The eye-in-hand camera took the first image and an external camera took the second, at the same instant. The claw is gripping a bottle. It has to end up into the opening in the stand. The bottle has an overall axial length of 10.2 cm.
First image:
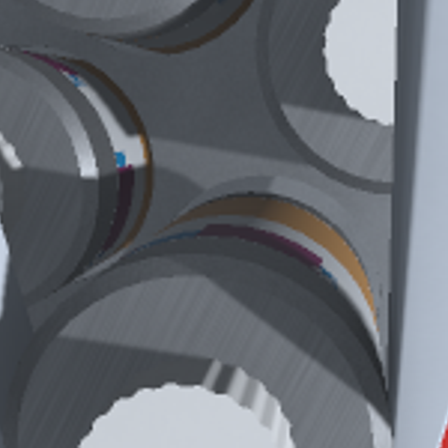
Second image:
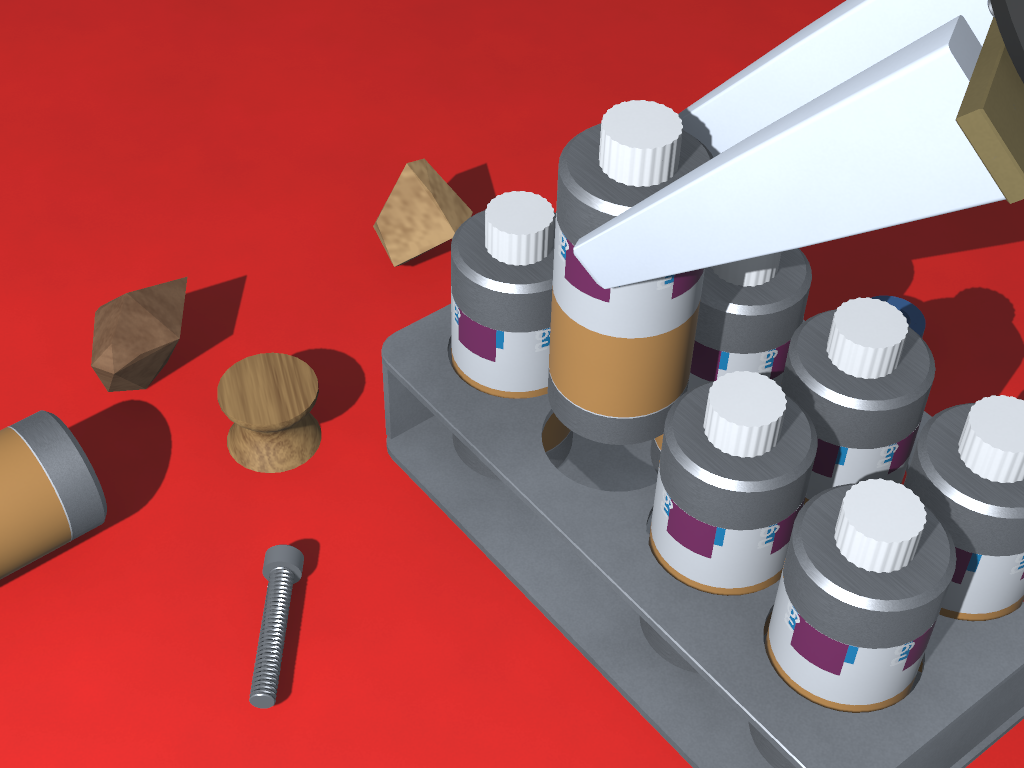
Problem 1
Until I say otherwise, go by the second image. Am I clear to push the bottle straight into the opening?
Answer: Yes. It's lined up and straight, so push it straight in.
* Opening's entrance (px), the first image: (265, 292)
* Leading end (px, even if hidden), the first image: (256, 309)
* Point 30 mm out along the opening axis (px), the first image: (252, 320)
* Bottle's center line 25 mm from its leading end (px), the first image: (245, 336)
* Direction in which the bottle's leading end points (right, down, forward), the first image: [-0.01, -0.26, 0.97]
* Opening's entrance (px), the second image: (613, 436)
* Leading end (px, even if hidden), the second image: (616, 397)
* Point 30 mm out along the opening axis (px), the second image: (619, 368)
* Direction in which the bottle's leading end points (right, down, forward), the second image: [-0.02, 0.69, 0.72]
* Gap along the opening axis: 17 mm
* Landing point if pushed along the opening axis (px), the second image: (612, 435)
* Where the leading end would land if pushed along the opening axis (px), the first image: (263, 294)

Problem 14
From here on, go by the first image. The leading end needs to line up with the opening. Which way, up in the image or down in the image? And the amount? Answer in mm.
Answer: 0 mm

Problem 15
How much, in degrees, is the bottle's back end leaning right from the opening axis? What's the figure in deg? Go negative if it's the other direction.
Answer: 0
